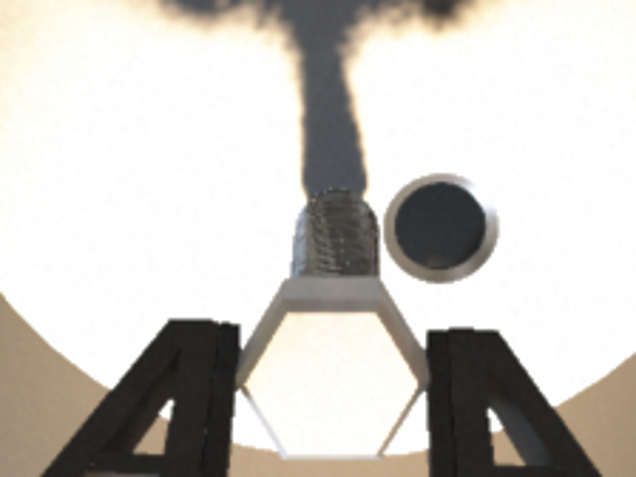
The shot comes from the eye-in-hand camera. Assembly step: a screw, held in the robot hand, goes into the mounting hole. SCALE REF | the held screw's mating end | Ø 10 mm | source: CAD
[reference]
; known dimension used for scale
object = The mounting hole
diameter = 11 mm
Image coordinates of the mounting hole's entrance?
(440,228)
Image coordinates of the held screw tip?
(337,228)
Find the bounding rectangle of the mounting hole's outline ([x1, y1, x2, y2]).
[394, 184, 486, 272]
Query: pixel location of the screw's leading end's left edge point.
(295,233)
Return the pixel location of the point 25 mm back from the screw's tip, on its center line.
(334,293)
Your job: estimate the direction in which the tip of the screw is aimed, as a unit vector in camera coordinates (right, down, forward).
[-0.02, -0.29, 0.96]
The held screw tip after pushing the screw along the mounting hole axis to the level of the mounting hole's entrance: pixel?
(336,209)
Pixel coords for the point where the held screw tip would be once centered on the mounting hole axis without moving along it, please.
(444,249)
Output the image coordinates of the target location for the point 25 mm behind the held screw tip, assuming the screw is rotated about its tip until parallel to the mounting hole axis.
(339,304)
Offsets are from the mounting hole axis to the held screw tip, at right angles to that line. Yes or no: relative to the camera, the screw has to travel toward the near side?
No
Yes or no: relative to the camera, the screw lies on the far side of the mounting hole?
No
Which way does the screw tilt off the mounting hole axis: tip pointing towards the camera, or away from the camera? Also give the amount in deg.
3° away
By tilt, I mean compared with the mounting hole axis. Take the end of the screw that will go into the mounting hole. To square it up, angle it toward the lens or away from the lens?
Toward the lens
